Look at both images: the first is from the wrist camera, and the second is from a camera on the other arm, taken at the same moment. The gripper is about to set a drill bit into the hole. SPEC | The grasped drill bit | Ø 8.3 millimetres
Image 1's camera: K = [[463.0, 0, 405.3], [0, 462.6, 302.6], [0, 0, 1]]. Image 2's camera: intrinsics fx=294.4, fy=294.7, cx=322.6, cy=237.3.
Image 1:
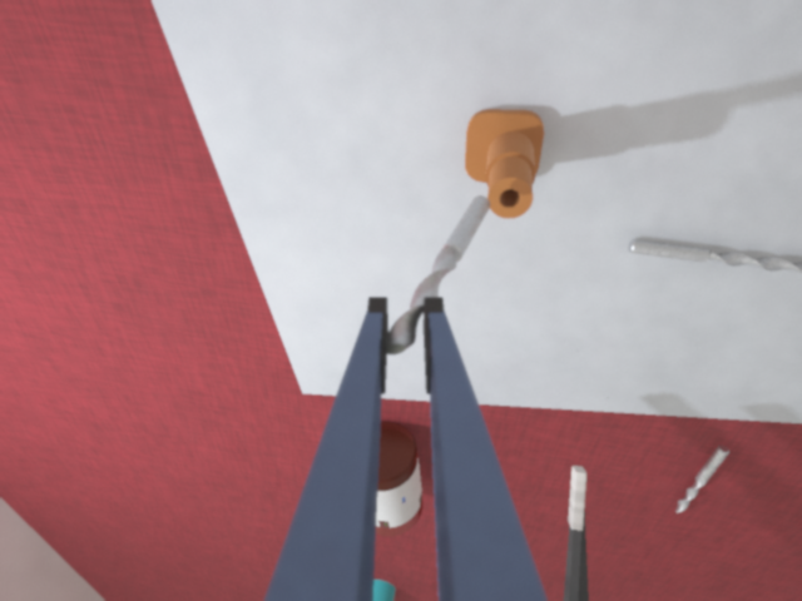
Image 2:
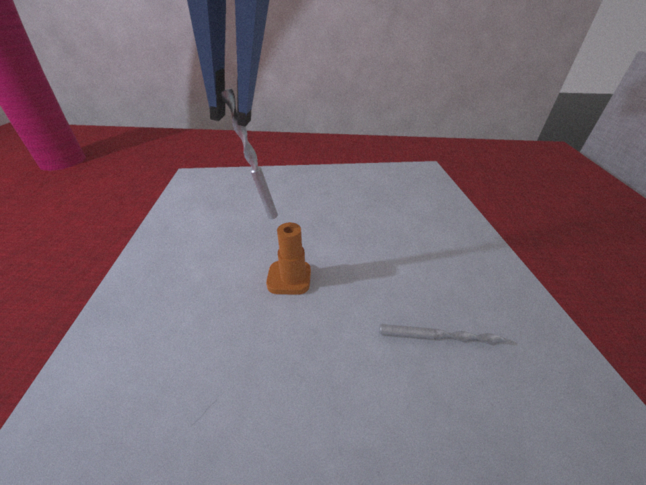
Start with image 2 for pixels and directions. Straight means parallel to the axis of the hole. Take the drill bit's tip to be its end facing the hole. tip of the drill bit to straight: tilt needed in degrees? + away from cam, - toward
+2°
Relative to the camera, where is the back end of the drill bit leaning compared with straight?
Away from the camera
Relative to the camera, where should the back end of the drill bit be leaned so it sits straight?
Toward the camera
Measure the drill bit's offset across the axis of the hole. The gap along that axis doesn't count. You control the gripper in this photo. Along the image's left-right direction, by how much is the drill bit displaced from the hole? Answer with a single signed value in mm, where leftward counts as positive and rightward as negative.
+11.8 mm
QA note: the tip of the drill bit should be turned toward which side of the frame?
Left
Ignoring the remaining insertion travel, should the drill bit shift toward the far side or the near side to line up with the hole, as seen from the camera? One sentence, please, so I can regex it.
It should shift toward the near side.
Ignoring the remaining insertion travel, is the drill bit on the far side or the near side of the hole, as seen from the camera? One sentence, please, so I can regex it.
It is on the far side.
